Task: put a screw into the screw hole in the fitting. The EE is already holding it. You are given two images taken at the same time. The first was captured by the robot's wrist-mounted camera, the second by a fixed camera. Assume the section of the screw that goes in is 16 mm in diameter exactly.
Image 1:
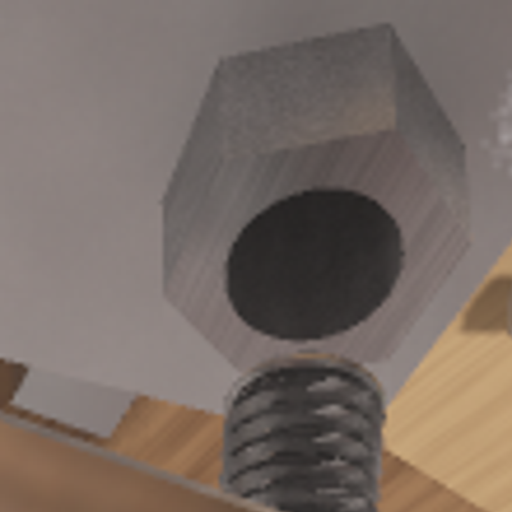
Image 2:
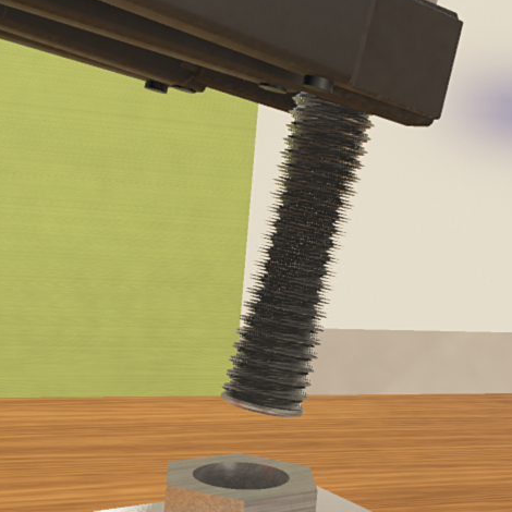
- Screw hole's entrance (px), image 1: x=313, y=270
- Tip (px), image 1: x=305, y=400
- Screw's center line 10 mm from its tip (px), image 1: x=298, y=497
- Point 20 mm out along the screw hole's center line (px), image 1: x=320, y=444
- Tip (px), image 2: x=261, y=407
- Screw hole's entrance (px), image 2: x=241, y=475
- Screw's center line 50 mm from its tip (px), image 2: x=326, y=140
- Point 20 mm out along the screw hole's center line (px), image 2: x=250, y=366
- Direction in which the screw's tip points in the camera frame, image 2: [-0.23, 0.97, -0.02]
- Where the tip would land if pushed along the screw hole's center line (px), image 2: x=255, y=472
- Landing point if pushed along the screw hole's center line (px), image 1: x=301, y=298

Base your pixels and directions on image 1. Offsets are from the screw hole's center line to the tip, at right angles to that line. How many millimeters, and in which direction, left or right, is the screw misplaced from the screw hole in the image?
1.3 mm, left

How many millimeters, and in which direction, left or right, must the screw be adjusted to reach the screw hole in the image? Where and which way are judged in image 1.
1.3 mm, right

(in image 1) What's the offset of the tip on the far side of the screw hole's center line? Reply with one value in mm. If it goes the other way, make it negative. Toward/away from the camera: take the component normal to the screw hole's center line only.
3.1

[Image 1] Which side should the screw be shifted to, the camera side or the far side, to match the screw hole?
The camera side, 3.1 mm.

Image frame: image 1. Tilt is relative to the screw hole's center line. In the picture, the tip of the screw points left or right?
right

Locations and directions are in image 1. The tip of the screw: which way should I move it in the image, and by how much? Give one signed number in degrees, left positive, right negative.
6°

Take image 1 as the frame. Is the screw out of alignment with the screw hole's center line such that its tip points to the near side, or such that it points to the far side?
Near side

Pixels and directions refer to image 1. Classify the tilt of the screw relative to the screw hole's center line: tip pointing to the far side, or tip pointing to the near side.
Near side
